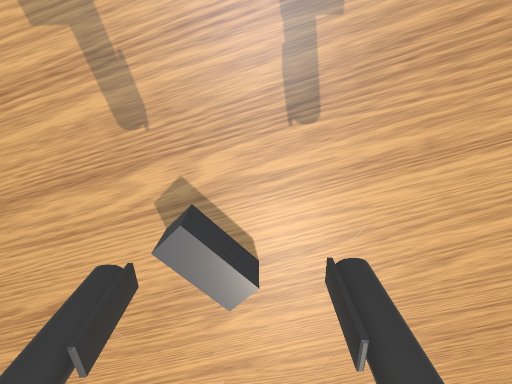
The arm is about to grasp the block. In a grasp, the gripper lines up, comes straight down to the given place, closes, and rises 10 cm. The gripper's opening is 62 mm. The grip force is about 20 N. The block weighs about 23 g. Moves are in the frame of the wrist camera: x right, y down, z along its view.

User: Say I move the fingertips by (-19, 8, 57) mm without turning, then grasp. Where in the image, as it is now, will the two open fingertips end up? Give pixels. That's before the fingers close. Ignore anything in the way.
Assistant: (148, 255) and (262, 252)

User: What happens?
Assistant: It's held firmly, and lifts cleanly.

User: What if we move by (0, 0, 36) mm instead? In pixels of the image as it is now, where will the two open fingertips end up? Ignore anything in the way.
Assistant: (171, 250) and (305, 246)

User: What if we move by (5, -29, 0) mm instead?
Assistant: (150, 186) and (339, 180)

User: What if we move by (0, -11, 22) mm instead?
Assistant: (161, 231) and (311, 227)
